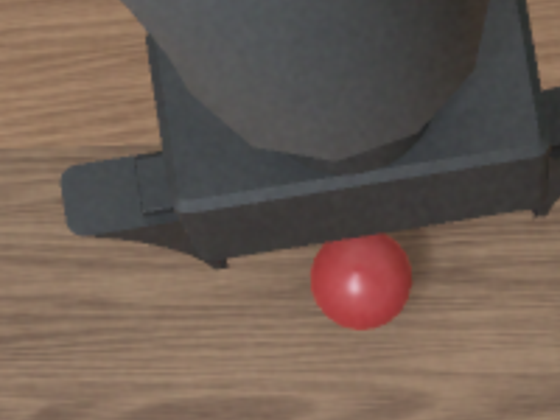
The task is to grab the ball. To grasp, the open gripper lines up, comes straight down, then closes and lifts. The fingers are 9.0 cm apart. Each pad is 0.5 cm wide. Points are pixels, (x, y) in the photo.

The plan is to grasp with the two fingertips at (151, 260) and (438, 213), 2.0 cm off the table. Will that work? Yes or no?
No
